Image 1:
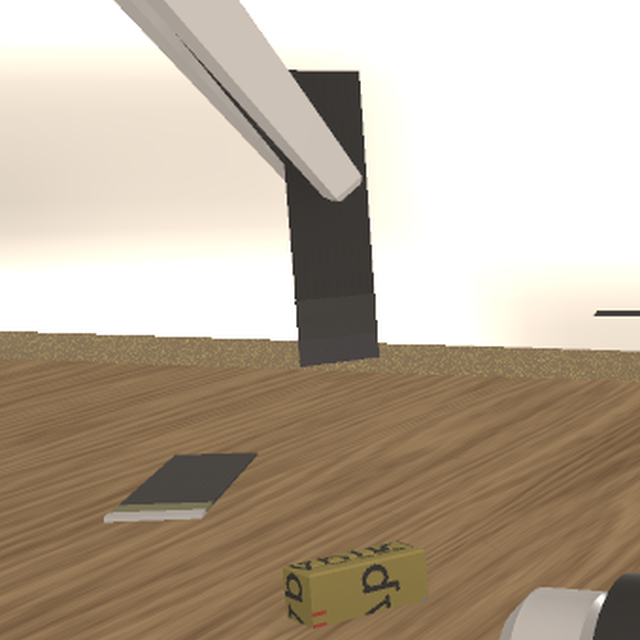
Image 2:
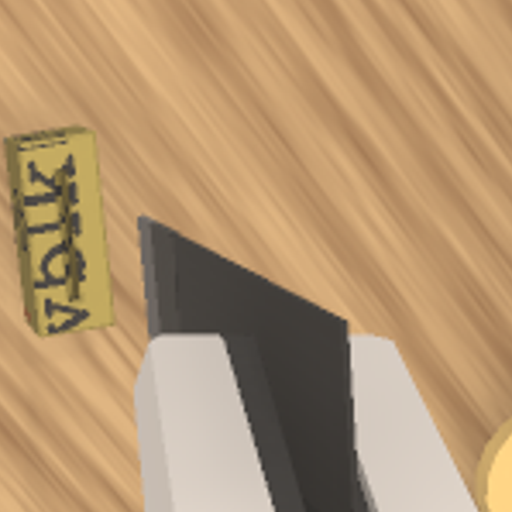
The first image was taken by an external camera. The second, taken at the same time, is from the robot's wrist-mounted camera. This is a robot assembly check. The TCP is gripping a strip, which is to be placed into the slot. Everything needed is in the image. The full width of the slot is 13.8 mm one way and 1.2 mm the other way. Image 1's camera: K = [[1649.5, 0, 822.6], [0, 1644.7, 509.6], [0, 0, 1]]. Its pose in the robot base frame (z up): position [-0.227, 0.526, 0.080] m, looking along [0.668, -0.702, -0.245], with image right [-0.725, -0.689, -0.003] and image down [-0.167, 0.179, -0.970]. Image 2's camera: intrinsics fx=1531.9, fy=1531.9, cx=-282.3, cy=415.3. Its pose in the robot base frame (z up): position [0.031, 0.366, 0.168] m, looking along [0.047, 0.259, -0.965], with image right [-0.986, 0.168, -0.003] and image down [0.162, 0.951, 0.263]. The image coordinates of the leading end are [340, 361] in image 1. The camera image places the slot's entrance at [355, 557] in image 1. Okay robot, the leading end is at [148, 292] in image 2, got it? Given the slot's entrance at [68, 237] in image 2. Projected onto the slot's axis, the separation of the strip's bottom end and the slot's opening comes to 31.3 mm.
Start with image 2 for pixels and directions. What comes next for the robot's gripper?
It's lined up and straight, so push it straight in.
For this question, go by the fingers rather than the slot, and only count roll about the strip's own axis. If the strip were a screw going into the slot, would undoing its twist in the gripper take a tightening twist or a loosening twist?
It would take a tightening twist of 9.4 degrees.
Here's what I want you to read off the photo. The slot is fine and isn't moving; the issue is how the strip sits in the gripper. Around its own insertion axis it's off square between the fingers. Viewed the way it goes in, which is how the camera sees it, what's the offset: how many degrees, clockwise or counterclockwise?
9.4 degrees counterclockwise
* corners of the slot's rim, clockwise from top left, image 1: [313, 565], [391, 547], [395, 549], [317, 566]
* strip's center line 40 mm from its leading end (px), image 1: [320, 94]
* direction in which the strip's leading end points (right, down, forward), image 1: [0.00, 0.97, 0.24]
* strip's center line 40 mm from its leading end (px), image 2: [329, 418]
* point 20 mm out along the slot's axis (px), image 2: [115, 270]
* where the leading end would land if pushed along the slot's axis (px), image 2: [68, 237]
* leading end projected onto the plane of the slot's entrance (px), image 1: [355, 557]
